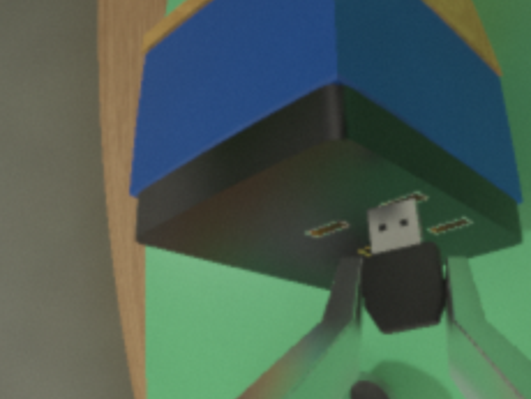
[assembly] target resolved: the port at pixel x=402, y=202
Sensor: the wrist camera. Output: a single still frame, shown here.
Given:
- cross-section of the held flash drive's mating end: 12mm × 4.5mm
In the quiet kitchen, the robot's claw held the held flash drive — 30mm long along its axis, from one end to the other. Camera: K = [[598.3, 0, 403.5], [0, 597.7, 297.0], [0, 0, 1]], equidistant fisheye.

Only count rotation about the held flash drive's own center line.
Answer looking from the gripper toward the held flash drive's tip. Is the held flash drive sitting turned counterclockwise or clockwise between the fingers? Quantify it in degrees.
counterclockwise, 15°
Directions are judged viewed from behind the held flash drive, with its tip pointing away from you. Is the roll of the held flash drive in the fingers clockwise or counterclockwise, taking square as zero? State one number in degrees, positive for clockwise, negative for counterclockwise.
-15
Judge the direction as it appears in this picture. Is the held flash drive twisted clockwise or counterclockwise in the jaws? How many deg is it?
counterclockwise, 15°
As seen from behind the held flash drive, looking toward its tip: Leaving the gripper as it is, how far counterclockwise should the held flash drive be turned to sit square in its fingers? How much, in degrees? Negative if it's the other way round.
-15
